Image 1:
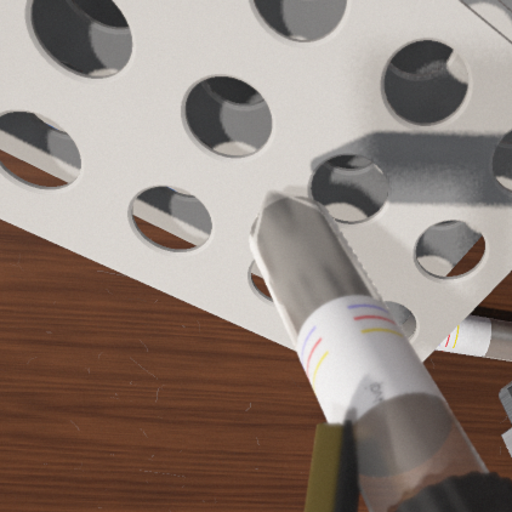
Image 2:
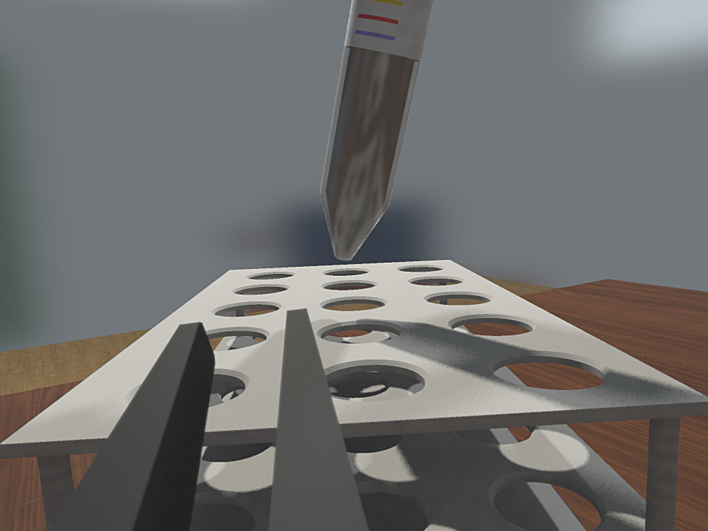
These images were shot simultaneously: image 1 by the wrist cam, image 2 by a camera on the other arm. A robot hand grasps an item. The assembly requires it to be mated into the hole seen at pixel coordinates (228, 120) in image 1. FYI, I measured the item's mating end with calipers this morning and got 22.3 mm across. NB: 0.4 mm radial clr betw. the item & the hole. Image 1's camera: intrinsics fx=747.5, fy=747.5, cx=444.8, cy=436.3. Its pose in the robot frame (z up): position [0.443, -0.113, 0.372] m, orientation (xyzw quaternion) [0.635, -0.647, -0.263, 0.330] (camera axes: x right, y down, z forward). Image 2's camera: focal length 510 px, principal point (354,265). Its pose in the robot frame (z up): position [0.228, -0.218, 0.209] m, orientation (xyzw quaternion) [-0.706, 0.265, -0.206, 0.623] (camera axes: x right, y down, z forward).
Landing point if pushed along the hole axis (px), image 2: (345,313)
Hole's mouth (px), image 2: (353,303)
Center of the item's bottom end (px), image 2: (343,257)
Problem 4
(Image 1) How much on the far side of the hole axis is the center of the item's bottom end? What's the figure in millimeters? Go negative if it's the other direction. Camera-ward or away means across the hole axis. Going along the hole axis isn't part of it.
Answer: 8.7
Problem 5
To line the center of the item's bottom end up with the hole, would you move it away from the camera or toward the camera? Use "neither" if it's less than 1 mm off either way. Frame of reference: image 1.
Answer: Toward
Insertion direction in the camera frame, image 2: [0.04, 0.99, 0.14]
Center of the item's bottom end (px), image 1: (273,198)
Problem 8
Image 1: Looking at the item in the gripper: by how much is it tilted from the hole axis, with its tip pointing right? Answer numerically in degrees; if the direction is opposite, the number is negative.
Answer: -16.7
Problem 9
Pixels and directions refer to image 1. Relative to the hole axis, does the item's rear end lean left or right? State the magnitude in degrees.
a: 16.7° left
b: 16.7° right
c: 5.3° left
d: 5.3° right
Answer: b
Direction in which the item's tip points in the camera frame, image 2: [-0.19, 0.92, 0.35]
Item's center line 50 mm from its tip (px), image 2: (373,100)
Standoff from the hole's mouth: 19.0 mm
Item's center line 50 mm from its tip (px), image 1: (329,304)
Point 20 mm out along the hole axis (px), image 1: (221,158)
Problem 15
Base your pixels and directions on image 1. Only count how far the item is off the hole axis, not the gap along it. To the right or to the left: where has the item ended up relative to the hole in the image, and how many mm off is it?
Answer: To the right, 14.2 mm
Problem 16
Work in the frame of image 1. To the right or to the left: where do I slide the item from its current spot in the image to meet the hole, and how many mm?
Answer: To the left, 14.2 mm
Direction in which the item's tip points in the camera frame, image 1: [-0.40, -0.68, 0.62]
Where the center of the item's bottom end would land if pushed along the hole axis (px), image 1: (276,162)
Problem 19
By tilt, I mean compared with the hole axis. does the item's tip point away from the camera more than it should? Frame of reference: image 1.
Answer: yes
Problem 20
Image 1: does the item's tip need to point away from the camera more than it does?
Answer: no
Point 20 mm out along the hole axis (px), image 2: (351,248)
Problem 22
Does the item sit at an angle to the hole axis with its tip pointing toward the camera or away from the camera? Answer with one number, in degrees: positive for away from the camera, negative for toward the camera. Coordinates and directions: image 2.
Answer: 13.1
